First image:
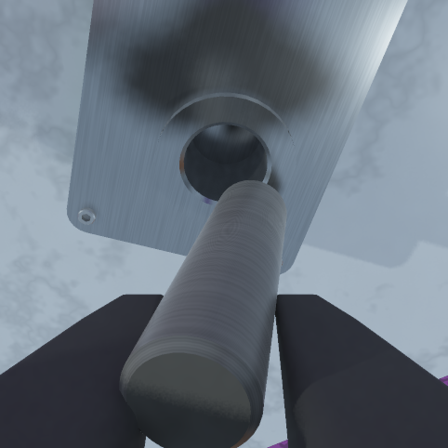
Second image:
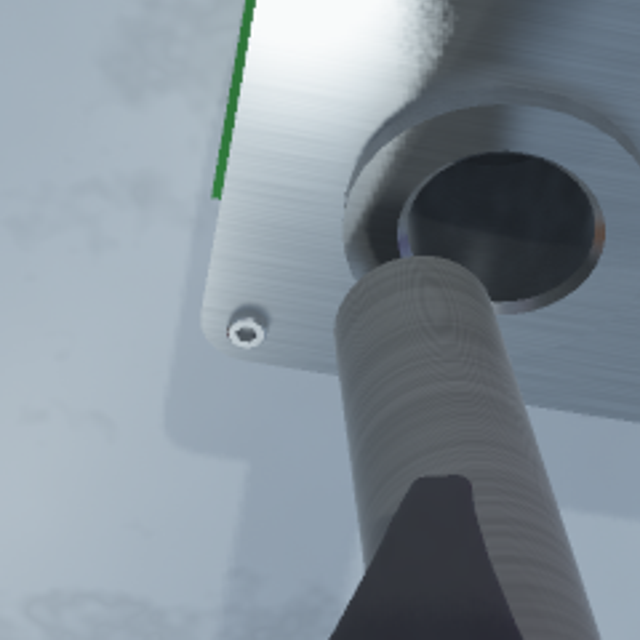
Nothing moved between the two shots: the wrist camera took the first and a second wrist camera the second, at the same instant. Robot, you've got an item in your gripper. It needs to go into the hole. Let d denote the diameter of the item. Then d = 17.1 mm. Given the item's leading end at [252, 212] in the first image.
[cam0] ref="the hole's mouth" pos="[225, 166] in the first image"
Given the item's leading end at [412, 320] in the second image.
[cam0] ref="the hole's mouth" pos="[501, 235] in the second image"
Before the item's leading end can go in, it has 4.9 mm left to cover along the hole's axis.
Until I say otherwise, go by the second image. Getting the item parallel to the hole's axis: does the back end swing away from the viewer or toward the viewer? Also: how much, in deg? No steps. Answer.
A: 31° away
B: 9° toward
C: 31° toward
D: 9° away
D
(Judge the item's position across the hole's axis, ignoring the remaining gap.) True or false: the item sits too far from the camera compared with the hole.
True
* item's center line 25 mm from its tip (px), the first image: [238, 253]
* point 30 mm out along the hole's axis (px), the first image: [223, 231]
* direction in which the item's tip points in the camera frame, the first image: [0.15, -0.35, 0.93]
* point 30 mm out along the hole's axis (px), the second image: [512, 466]
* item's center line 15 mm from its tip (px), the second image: [433, 411]
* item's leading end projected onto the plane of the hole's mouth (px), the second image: [413, 287]
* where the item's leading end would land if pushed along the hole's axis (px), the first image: [251, 203]
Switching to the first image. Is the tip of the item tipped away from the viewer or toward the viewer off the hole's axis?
away
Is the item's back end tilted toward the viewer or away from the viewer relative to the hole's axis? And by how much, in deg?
toward, 10°
